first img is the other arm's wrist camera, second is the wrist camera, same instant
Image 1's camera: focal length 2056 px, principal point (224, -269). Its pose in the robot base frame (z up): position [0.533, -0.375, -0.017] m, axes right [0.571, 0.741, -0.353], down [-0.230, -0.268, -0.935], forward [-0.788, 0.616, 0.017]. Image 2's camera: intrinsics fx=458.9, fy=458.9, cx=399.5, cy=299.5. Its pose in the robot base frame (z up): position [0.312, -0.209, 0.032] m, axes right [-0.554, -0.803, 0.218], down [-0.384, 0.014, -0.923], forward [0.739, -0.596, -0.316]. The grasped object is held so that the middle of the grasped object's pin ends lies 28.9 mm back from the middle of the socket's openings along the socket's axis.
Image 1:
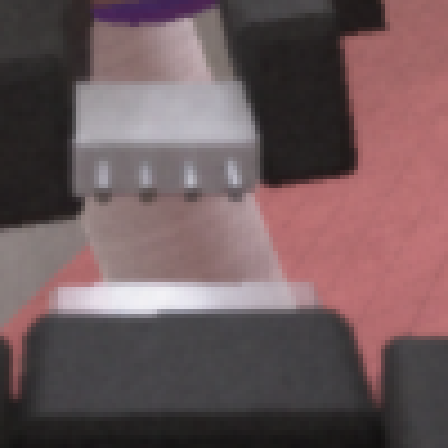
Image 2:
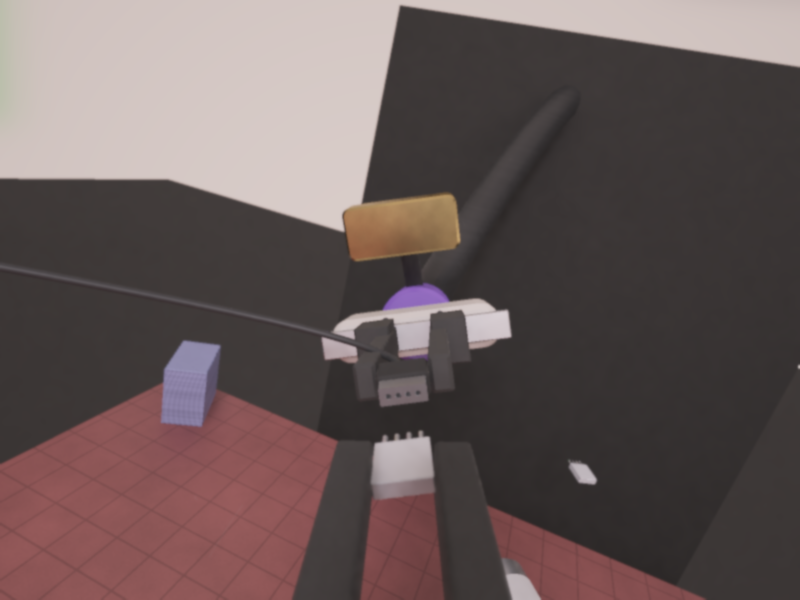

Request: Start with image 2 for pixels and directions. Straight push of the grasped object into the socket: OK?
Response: Yes. It's lined up and straight, so guide it straight in.
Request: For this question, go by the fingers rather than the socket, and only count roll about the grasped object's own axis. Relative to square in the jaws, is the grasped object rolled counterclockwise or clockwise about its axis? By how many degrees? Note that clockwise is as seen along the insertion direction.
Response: Counterclockwise, 8 degrees
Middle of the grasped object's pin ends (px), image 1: (169, 194)
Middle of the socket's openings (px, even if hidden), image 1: (184, 333)
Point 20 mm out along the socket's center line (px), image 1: (174, 231)
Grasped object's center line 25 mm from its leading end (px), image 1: (159, 108)
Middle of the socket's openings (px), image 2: (403, 395)
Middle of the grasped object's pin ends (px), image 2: (403, 435)
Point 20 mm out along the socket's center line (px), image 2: (402, 421)
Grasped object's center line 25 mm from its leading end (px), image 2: (403, 486)
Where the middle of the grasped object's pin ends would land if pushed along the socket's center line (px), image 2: (403, 394)
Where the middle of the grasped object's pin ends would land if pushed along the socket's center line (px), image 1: (182, 333)
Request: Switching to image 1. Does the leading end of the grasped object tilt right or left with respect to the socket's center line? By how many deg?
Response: 0 degrees
